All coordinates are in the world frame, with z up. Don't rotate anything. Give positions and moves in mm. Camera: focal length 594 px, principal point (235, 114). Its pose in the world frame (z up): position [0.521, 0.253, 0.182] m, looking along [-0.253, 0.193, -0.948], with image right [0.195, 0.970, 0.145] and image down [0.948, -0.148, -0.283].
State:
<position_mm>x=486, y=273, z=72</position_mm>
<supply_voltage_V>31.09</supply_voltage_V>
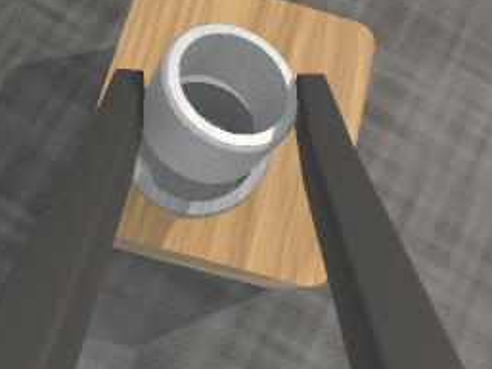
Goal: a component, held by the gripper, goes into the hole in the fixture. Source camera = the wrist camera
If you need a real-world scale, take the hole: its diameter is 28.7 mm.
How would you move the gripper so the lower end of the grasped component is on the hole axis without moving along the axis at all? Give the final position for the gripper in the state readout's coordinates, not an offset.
x=486, y=273, z=72

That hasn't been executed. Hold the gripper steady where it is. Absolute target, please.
x=486, y=273, z=72

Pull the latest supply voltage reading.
31.09 V
